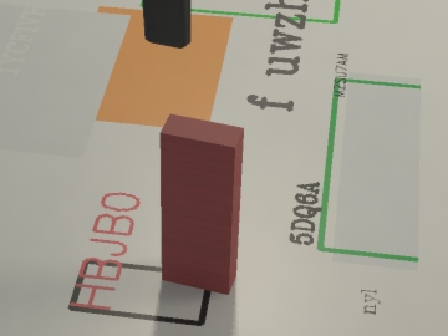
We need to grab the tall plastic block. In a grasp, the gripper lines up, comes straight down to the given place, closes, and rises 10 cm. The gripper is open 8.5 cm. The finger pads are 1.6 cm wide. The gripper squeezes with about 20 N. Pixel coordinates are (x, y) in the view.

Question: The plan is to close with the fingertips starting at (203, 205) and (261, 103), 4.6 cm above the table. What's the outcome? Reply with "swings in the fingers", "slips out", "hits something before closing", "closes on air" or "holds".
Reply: hits something before closing
